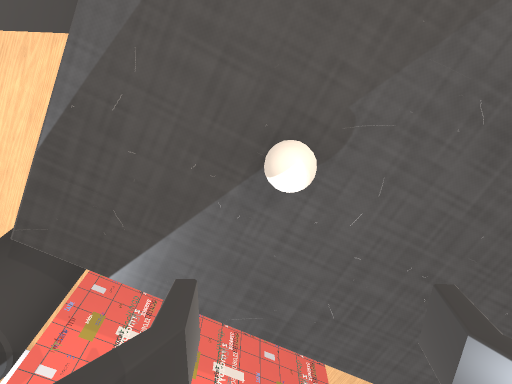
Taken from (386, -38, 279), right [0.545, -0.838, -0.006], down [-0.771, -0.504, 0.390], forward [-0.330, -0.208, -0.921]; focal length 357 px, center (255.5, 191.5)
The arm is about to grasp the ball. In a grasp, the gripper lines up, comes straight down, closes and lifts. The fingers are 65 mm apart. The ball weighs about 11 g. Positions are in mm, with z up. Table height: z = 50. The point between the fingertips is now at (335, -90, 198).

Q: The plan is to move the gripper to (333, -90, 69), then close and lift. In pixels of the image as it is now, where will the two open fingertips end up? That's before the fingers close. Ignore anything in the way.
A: (228, 167) and (333, 169)

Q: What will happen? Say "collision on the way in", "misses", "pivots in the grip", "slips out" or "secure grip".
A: secure grip
